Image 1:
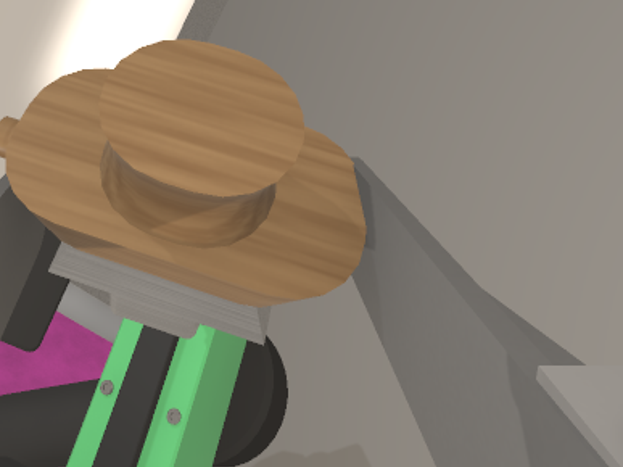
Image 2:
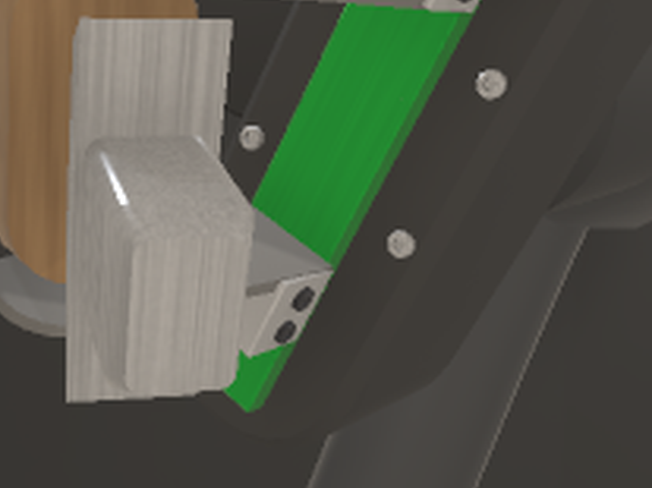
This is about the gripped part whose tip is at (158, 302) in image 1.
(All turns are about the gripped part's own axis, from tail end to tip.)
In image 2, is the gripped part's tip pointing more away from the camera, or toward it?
toward
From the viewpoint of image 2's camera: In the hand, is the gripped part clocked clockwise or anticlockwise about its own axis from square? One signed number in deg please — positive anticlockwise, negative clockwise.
16
